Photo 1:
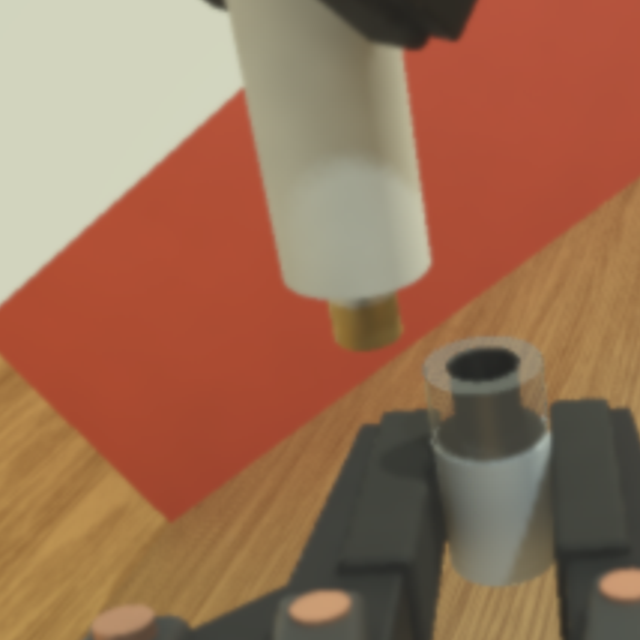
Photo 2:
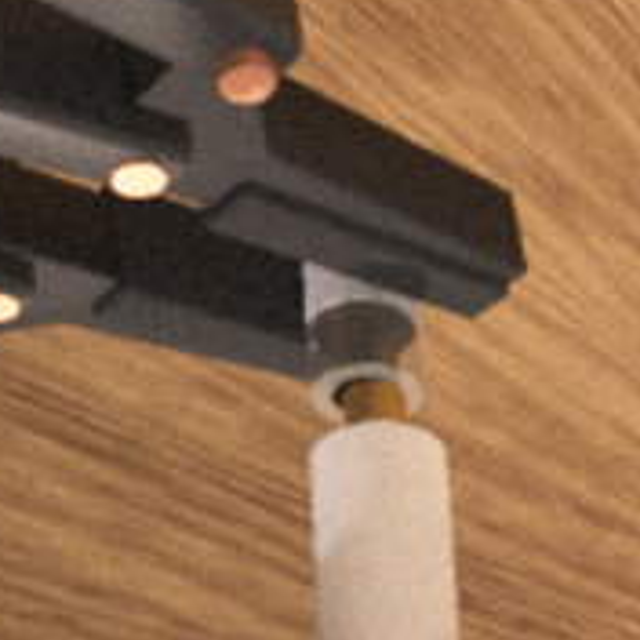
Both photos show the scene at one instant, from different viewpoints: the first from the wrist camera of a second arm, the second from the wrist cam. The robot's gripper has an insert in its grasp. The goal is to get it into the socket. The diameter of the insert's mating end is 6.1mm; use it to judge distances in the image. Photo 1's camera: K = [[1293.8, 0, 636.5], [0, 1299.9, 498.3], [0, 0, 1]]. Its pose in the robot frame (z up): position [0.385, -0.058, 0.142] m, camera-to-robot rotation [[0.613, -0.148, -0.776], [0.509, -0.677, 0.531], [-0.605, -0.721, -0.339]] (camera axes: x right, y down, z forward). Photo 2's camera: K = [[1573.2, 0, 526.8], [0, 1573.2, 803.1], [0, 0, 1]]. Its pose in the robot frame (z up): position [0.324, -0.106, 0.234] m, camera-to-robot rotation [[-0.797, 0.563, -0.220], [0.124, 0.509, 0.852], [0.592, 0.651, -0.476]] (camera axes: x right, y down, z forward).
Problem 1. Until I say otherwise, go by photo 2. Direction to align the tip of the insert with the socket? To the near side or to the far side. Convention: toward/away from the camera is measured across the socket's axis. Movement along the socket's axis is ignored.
far side

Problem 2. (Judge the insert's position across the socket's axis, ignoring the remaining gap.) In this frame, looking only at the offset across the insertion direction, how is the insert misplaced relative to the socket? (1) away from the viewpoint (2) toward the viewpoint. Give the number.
2
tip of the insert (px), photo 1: (369, 336)
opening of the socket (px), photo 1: (482, 363)
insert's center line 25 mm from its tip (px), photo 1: (321, 58)
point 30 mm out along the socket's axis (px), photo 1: (447, 59)
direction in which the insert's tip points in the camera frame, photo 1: [0.04, 0.83, 0.56]
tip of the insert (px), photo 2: (374, 396)
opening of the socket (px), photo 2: (366, 396)
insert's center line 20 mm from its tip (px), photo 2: (385, 583)
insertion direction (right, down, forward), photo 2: [-0.08, -0.95, 0.30]
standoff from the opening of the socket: 8 mm
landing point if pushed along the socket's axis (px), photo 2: (370, 327)
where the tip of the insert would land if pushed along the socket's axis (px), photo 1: (381, 410)

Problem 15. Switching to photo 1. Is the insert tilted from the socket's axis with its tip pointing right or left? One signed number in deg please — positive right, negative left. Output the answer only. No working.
0

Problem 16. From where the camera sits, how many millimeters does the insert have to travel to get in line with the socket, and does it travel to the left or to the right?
10 mm, to the right

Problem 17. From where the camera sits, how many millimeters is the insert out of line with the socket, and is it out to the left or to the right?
10 mm, to the left
